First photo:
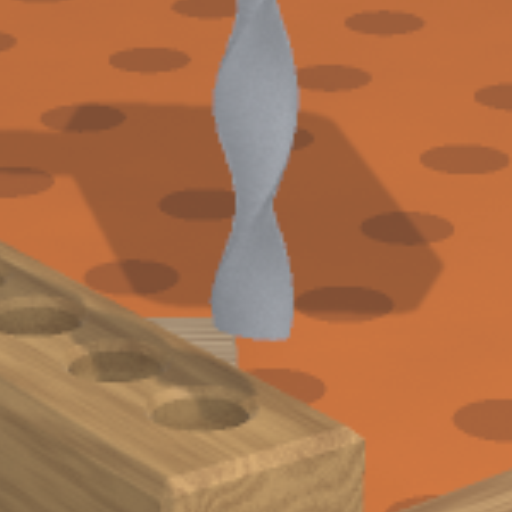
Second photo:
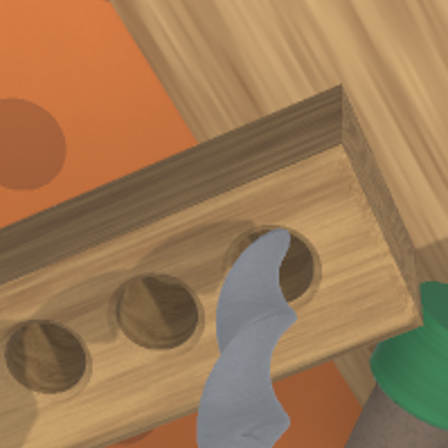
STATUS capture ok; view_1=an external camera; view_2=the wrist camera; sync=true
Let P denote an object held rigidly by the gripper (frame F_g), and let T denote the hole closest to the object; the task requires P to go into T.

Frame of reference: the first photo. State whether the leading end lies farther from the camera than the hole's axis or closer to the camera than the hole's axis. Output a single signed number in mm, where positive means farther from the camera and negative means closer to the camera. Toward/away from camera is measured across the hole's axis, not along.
2
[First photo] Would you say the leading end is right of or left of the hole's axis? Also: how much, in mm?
7 mm right
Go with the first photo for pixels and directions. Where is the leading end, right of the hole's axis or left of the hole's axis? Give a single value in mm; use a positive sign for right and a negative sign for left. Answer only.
7
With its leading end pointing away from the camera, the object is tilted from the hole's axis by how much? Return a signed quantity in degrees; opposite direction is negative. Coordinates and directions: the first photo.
0
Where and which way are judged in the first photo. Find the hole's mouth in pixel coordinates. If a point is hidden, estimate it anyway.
x=200, y=407
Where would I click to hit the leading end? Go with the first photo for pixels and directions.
x=251, y=331
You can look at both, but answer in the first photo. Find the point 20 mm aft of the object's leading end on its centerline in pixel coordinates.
x=254, y=185
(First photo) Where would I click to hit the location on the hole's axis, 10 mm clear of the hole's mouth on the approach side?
x=201, y=337
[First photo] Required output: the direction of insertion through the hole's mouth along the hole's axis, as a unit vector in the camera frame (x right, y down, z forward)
[0.03, 0.87, 0.50]
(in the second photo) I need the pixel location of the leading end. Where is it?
x=263, y=257
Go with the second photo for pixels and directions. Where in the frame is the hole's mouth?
x=272, y=271
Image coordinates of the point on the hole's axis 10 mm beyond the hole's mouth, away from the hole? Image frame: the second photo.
x=269, y=299
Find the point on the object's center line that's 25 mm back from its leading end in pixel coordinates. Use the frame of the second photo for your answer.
x=254, y=336
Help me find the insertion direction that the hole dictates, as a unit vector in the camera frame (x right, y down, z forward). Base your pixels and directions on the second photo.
[0.00, -0.49, 0.87]
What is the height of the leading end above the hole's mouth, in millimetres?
10
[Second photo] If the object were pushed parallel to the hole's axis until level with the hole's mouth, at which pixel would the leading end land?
x=267, y=229
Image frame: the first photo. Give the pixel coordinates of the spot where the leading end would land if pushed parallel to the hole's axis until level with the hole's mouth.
x=250, y=401
